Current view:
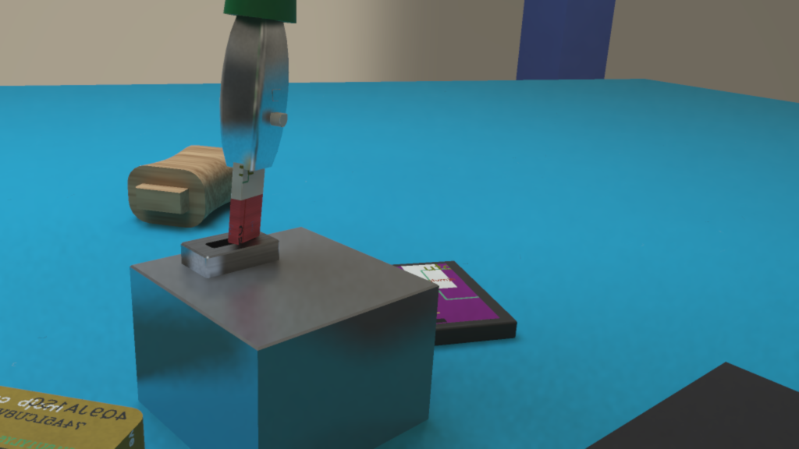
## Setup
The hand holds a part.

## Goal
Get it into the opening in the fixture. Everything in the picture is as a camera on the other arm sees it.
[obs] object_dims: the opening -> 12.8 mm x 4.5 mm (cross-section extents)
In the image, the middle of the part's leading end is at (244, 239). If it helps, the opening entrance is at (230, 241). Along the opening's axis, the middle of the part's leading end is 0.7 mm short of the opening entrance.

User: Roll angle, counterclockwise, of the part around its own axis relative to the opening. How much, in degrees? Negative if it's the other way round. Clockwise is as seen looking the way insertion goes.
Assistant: 27
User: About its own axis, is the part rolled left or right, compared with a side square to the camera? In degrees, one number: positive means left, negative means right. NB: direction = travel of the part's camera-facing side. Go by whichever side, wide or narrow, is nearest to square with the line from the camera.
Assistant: 29
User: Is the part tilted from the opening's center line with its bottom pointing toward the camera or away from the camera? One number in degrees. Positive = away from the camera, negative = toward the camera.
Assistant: -3
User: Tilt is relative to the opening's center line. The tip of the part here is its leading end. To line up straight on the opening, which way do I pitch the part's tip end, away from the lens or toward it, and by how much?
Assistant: Away from the lens, 3°
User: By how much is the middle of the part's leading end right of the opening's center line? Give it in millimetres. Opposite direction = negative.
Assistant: 3.3
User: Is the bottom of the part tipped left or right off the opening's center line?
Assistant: Left
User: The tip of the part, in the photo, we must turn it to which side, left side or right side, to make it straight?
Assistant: right
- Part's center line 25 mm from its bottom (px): (251, 141)
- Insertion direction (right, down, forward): [-0.06, 0.95, 0.31]
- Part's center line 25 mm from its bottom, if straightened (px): (243, 142)
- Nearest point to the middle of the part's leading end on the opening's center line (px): (230, 238)
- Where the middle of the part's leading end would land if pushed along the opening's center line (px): (244, 241)
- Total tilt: 6 degrees
